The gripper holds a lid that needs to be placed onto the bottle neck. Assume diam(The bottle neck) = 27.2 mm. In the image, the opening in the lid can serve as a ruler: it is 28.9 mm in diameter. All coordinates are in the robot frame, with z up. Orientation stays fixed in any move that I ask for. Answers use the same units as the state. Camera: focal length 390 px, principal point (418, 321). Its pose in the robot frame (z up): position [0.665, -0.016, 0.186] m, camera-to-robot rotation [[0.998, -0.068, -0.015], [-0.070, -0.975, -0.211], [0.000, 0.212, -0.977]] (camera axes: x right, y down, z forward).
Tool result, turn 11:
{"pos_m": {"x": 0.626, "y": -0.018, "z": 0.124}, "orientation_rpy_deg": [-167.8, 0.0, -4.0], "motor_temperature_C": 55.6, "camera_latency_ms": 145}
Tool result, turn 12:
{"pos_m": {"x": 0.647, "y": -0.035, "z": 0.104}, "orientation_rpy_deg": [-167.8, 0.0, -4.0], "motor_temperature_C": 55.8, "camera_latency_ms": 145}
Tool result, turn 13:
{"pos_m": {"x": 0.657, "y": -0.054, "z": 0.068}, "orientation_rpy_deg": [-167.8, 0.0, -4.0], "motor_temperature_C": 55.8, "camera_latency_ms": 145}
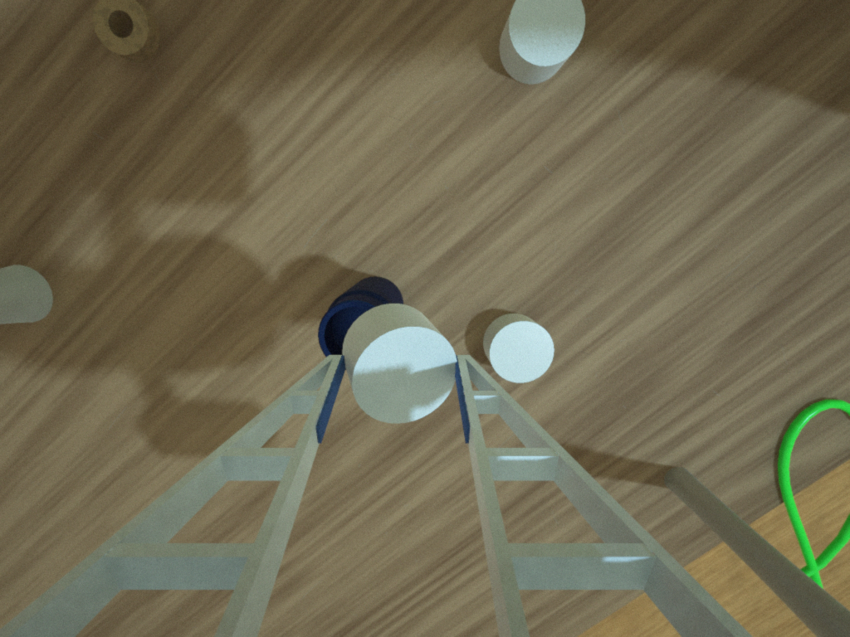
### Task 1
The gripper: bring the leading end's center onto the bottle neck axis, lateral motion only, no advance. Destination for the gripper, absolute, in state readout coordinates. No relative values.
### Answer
{"x": 0.644, "y": -0.052, "z": 0.068}
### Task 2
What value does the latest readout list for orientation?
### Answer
[-167.8, 0.0, -4.0]
